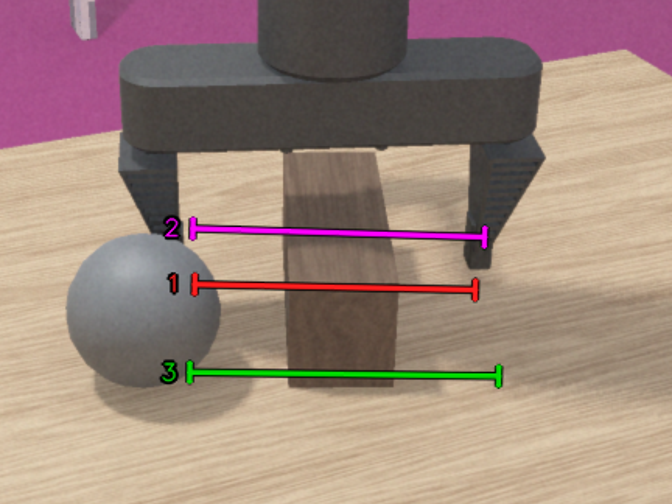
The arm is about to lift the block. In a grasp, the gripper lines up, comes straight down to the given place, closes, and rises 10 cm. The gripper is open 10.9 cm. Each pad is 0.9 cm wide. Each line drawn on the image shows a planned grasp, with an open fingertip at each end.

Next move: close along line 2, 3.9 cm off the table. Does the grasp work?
Yes
